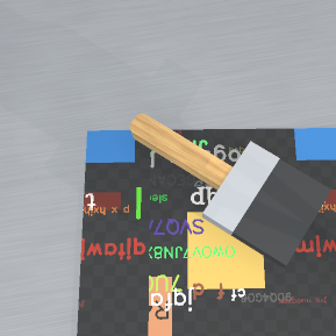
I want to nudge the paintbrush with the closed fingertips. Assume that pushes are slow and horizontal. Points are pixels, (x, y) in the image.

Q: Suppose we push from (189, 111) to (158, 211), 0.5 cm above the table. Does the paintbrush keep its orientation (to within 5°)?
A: No.

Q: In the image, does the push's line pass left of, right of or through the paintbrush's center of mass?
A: Left of it

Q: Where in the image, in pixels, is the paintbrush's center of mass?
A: (239, 187)
